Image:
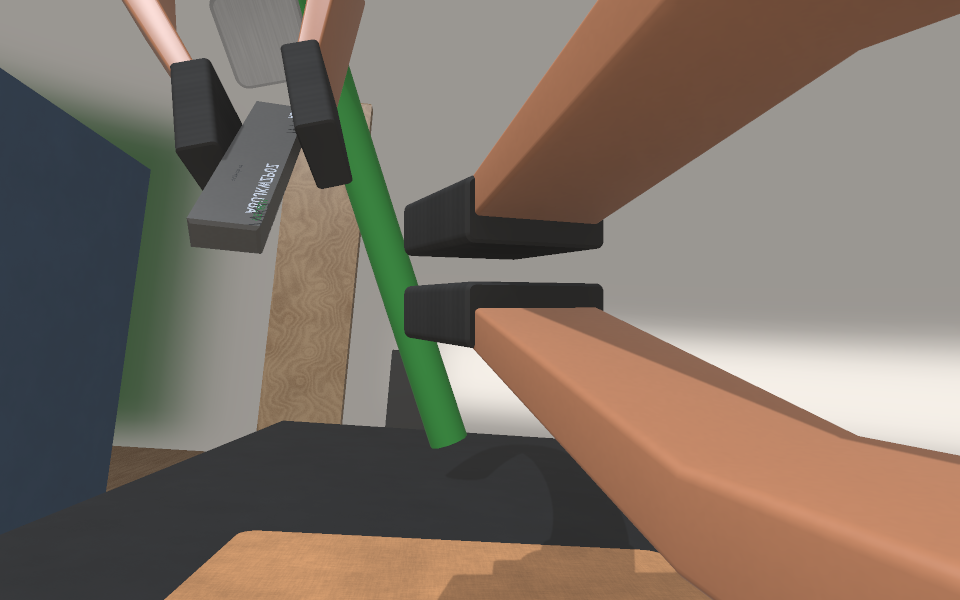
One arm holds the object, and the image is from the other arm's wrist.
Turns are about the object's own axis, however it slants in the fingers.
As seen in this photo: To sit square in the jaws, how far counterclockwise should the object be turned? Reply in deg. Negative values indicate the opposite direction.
16
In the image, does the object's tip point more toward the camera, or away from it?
toward
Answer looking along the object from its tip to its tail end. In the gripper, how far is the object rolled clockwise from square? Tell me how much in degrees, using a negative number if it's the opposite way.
16
